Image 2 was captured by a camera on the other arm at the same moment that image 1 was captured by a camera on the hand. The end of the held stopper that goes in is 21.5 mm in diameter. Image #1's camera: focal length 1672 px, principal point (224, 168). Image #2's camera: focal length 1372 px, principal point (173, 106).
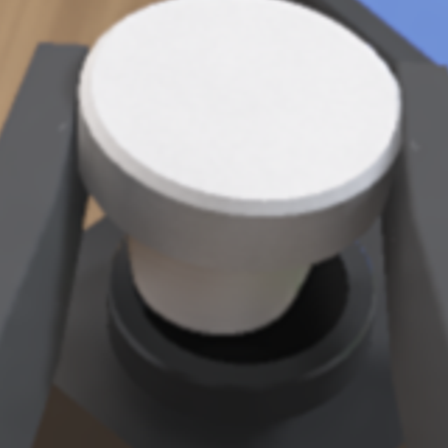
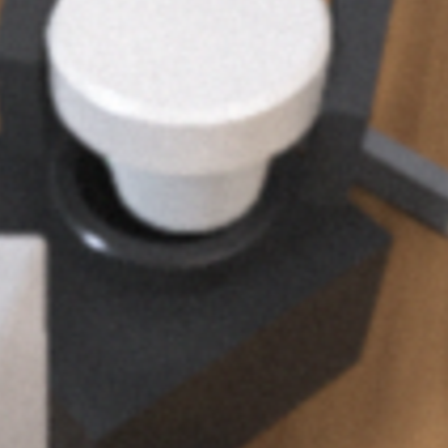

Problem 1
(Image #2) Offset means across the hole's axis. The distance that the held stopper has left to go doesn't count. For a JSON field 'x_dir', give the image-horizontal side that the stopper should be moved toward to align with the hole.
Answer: left
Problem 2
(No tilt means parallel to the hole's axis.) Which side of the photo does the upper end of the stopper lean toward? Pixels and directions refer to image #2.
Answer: The left.
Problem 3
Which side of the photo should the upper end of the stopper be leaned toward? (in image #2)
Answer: The right.
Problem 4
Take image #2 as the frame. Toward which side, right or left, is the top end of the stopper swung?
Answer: left
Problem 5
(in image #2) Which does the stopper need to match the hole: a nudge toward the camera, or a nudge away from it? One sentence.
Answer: It needs a nudge away from the camera.
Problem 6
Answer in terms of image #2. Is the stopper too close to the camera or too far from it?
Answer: Too close
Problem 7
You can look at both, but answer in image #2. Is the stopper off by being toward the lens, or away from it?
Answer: Toward the lens, 0.8 mm.
